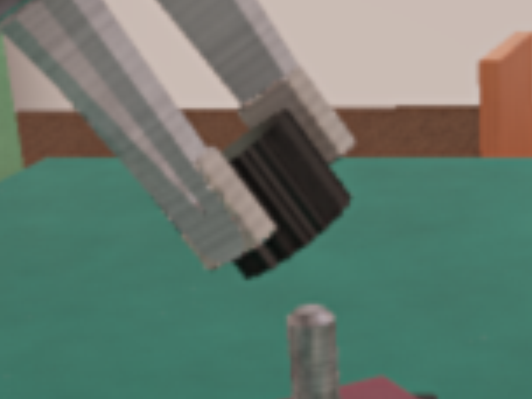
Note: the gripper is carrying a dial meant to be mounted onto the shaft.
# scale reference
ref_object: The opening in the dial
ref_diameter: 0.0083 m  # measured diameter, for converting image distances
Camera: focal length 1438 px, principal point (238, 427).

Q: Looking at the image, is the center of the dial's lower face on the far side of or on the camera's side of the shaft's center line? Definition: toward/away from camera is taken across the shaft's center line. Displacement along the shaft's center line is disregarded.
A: far side
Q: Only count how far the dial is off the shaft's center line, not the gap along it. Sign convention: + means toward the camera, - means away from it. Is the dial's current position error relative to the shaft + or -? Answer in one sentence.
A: The error is -.
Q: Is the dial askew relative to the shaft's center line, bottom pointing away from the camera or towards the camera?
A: towards
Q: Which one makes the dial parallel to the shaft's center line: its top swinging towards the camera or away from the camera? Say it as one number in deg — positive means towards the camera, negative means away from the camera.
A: 4
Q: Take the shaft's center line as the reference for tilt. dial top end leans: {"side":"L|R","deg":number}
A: {"side":"L","deg":32}
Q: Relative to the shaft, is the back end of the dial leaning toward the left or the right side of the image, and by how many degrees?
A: Toward the left side, 32 degrees
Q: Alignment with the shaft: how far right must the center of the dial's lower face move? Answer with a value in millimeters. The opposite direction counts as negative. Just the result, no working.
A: 1.0
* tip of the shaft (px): (309, 309)
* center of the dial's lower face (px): (297, 237)
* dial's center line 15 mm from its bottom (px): (242, 164)
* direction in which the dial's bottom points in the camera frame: [0.60, 0.76, 0.25]
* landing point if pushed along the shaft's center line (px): (303, 304)
